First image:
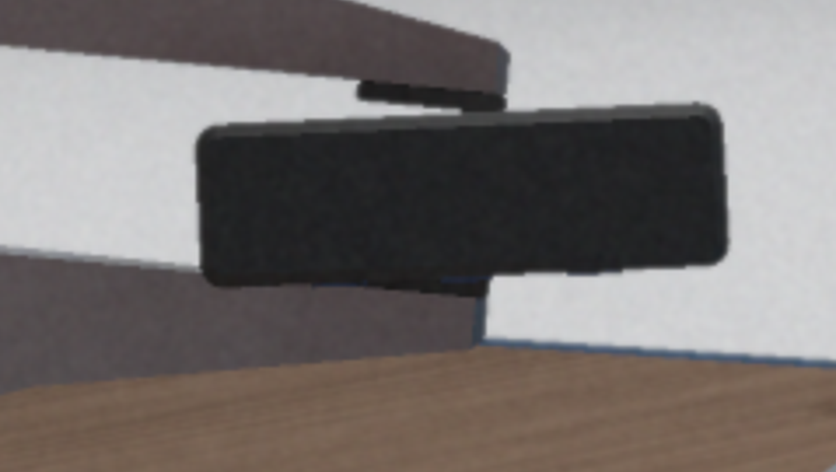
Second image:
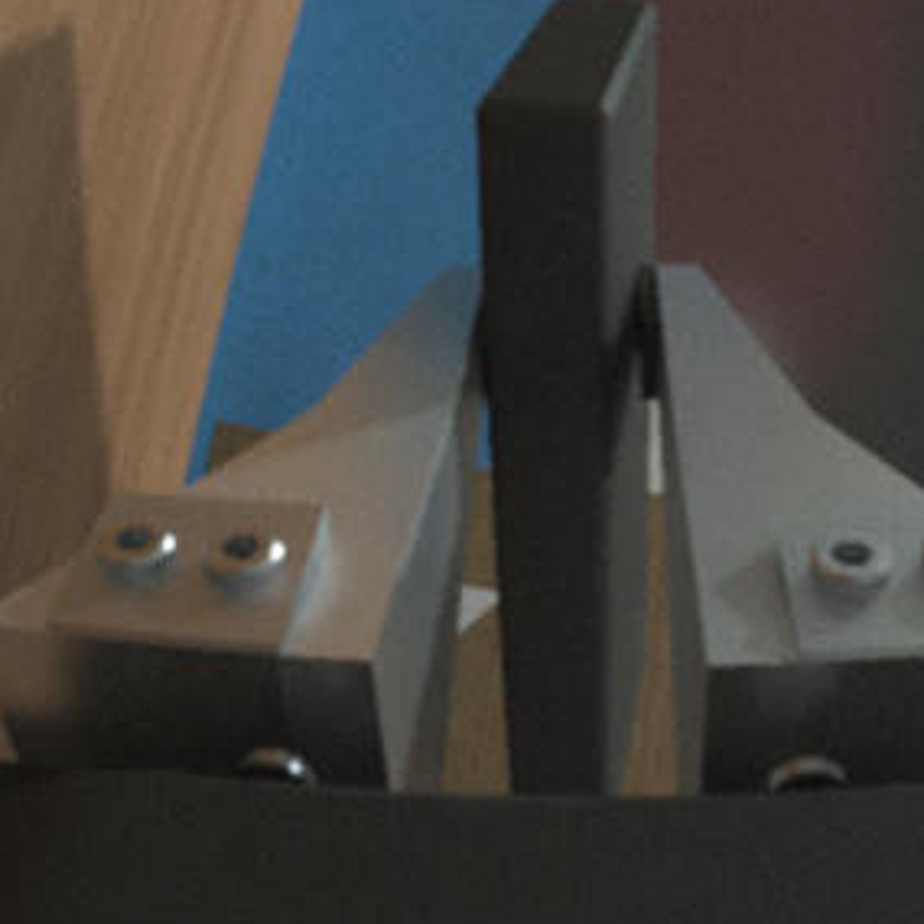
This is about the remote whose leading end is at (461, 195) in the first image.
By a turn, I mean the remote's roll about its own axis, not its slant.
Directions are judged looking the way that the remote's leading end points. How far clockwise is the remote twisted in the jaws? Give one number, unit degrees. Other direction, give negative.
8
